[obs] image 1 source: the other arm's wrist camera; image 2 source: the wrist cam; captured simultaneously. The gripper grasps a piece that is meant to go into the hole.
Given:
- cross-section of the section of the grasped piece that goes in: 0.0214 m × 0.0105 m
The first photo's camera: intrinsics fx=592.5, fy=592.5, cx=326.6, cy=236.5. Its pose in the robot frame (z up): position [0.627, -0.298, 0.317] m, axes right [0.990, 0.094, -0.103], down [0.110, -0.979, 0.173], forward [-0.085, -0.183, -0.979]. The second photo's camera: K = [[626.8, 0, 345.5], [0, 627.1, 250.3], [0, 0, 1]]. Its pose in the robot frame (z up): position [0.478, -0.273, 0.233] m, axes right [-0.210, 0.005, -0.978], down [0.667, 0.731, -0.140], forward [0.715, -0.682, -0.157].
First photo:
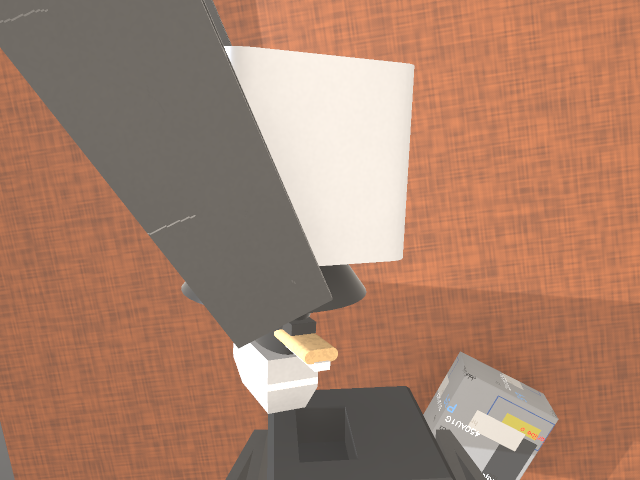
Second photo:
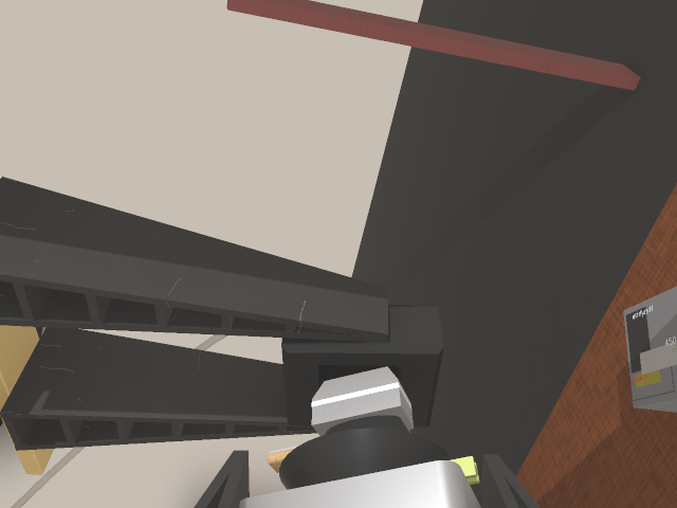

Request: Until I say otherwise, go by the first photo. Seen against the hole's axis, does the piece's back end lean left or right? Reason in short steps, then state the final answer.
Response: Tip at x=272, y=394
50 mm back along its center line: x=278, y=156
If it were straight, that would be at x=266, y=156
The difference has a component of 11.3 px right
At about 5.11 px/mm, that's 11.3 / 5.11 = 2.2 mm
Its back end leans asin(2.2 / 50) = 3° that way, so its tip points left
Final answer: right
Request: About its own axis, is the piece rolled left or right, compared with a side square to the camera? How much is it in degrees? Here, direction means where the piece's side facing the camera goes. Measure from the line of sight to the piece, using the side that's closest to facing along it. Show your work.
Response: Across its tip, its midline runs from x=254, y=397 to x=289, y=391
Square to the camera, that would run from x=253, y=394 to x=291, y=394
So it's rolled about 22° right
Final answer: right, 22 degrees
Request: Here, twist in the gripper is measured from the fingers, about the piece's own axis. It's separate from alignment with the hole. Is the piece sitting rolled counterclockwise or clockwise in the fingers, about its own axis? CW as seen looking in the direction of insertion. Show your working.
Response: Across its tip, its midline runs from x=254, y=397 to x=289, y=391
Square in the fingers, that would run from x=253, y=394 to x=291, y=394
So it's rolled about 21° counterclockwise
Final answer: counterclockwise
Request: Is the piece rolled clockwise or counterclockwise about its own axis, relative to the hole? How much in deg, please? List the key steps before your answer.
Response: Across its tip, its midline runs from x=254, y=397 to x=289, y=391
Matched to the hole, that would run from x=253, y=394 to x=291, y=394
So it's rolled about 21° counterclockwise
Final answer: counterclockwise, 21 degrees
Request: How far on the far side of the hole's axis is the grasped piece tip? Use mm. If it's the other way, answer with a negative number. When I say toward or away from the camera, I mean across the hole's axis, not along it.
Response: -0.5
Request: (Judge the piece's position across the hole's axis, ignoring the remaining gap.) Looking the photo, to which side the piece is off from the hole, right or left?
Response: Left
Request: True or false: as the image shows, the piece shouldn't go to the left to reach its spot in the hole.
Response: True
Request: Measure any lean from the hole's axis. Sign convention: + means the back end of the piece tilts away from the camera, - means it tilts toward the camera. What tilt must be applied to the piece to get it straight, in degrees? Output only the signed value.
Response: -2
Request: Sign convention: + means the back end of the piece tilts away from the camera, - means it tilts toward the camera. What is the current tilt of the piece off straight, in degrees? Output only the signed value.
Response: +2
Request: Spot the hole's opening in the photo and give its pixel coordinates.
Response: x=324, y=431
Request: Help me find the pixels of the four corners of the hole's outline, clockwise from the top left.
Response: x=295, y=407, x=344, y=405, x=358, y=459, x=299, y=462
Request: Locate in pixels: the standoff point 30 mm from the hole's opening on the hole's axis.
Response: x=323, y=298
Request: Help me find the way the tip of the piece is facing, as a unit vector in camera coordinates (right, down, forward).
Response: [-0.04, 0.98, 0.17]
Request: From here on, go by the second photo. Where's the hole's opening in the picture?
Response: x=359, y=379
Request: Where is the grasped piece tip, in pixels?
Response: x=360, y=382
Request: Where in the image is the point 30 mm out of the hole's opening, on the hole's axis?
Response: x=361, y=484
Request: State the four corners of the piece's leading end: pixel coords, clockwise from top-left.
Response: x=324, y=381, x=387, y=366, x=397, y=384, x=335, y=397
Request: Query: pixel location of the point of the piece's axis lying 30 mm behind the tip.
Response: x=367, y=502
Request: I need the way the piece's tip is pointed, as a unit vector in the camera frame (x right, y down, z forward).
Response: [-0.03, -0.69, 0.72]
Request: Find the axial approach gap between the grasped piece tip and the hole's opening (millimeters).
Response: 9.3 mm
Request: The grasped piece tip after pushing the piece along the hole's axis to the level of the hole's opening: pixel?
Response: x=360, y=353
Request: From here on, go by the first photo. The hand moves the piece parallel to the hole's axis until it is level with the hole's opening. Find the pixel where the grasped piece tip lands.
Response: x=273, y=434
